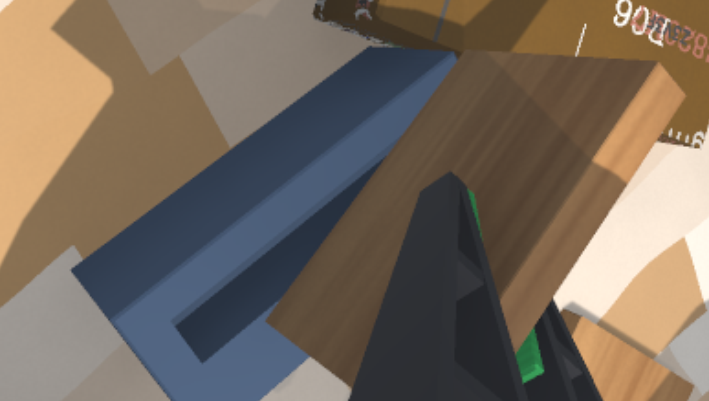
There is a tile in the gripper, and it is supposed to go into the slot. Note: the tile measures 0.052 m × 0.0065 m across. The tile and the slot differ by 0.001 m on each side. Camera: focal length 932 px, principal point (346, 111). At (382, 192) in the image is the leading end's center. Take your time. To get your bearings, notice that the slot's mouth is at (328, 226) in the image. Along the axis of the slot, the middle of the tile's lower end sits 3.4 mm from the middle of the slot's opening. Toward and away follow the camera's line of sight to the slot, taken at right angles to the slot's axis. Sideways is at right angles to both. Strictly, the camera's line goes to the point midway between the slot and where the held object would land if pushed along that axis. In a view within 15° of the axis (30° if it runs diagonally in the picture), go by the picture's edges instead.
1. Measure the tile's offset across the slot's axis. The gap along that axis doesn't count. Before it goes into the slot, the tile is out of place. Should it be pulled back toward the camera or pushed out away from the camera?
Pulled back
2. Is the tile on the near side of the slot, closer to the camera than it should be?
No
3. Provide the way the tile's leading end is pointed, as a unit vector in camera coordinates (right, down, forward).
[-0.46, -0.09, 0.89]
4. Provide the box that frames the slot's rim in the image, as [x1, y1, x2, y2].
[170, 102, 465, 364]
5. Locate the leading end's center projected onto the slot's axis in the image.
(338, 231)
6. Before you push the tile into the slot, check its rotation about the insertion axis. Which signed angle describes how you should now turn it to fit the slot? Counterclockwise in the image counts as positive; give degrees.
-16°
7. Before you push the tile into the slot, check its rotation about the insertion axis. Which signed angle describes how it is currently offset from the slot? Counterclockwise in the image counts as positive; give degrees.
+16°
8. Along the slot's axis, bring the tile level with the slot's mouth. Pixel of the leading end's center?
(371, 188)
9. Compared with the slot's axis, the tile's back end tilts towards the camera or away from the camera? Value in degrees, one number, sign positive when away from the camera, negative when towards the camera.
0
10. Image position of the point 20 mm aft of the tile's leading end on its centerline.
(455, 217)
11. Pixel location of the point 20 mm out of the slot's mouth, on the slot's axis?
(393, 256)
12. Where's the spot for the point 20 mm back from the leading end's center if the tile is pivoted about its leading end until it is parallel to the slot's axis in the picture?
(455, 217)
